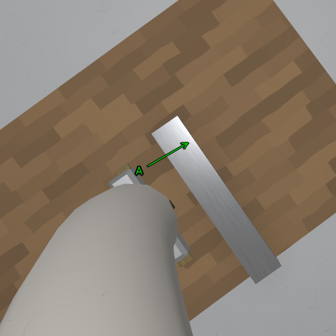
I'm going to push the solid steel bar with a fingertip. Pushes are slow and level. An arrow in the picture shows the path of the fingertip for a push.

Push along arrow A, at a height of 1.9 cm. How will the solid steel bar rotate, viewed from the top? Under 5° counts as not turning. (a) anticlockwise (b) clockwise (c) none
b
